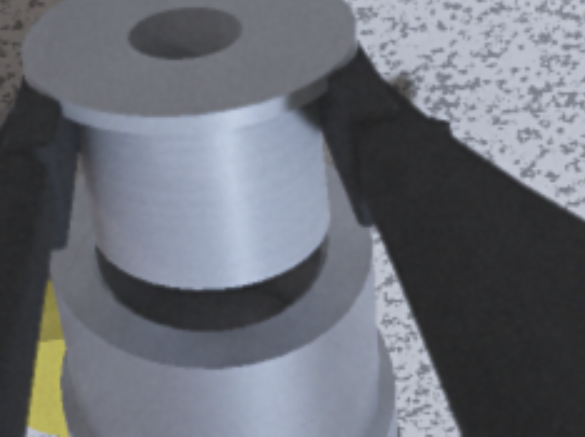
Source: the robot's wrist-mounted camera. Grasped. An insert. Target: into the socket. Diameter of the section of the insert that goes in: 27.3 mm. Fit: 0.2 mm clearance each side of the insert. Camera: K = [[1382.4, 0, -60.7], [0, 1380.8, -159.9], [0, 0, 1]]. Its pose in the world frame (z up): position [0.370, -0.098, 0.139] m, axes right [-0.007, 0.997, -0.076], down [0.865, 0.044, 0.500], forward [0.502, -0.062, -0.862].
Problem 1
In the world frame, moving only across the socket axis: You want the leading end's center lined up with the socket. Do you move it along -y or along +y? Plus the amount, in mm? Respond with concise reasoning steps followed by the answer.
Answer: Move right ≈ -0.6 mm, along [-0.19, 0.98, 0.00]
Move to the far side ≈ 6.1 mm, along [0.00, 0.00, -1.00]
y: -0.6 × 0.98 + 6.1 × 0.0 = -0.6 mm
Answer: 0.6 mm -y
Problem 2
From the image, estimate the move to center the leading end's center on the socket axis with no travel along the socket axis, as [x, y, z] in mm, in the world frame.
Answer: [0.1, -0.6, -6.1]
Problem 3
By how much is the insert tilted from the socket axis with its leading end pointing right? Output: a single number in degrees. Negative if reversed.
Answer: 0
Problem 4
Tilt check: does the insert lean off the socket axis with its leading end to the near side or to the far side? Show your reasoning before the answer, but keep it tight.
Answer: If it were straight, the insert would be seen about 45° from end-on
It's seen about 56° from end-on
Its back end leans 56 - 45 = 11° to the far side, so its leading end points to the near side
Answer: near side
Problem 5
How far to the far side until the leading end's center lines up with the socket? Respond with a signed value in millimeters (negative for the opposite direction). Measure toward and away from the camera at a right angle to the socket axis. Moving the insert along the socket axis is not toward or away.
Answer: +6.1
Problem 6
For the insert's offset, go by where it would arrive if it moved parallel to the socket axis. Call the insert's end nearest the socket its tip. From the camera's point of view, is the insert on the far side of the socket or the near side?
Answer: The near side
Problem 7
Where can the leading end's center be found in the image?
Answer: (208, 215)
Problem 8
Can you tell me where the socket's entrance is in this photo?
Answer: (205, 236)
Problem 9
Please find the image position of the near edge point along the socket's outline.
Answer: (216, 326)
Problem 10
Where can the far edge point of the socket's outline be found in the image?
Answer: (196, 158)
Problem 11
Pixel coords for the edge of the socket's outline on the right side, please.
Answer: (319, 227)
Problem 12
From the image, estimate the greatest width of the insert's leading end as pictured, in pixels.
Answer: 237
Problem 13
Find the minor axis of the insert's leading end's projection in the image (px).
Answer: 135
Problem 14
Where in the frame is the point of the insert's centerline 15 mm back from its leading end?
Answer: (193, 102)
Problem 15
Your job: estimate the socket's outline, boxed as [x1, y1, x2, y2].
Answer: [95, 158, 321, 326]
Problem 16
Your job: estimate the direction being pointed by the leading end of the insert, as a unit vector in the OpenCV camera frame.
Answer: [0.17, 0.94, 0.30]
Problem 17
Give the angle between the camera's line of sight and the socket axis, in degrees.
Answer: 44
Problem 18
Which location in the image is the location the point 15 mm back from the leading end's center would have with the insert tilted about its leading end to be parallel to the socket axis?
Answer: (196, 118)
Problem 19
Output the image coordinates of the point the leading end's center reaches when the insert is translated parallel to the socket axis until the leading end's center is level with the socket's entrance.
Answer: (216, 274)
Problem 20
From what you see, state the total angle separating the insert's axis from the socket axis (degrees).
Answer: 12
